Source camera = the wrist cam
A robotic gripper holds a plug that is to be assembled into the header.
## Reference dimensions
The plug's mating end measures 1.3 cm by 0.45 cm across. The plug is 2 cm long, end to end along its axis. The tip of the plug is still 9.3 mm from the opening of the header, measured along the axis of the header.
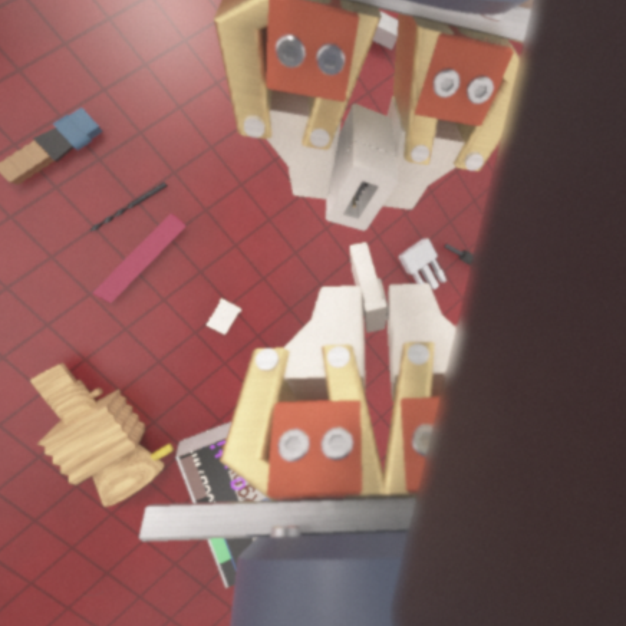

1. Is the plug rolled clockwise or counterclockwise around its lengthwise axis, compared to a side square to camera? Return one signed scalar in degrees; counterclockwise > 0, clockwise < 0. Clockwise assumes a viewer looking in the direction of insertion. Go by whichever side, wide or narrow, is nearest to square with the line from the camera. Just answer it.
-6.2
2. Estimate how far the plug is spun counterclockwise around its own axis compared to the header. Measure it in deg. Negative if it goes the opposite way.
25.9
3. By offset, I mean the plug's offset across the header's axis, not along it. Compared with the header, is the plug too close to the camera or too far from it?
Too far
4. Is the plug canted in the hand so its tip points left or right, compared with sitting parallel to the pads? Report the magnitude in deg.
left, 11.9°
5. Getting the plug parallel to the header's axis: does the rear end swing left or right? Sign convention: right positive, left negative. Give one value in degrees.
-12.0
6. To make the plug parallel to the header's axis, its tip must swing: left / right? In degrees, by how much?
right, 12.0°
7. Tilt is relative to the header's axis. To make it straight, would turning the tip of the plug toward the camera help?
No
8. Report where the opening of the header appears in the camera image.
x=360, y=201
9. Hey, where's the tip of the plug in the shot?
x=358, y=256
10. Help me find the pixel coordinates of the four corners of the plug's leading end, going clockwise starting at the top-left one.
x=349, y=245, x=366, y=241, x=367, y=266, x=351, y=270
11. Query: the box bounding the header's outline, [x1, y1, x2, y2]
[342, 180, 379, 219]
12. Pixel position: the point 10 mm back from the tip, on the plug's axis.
x=367, y=288
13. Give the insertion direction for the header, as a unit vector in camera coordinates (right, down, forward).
[-0.03, -0.86, 0.51]
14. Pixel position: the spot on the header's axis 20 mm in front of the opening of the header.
x=361, y=263
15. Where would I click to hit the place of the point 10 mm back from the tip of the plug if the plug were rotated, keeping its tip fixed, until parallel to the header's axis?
x=359, y=287
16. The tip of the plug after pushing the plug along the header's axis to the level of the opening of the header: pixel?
x=358, y=230
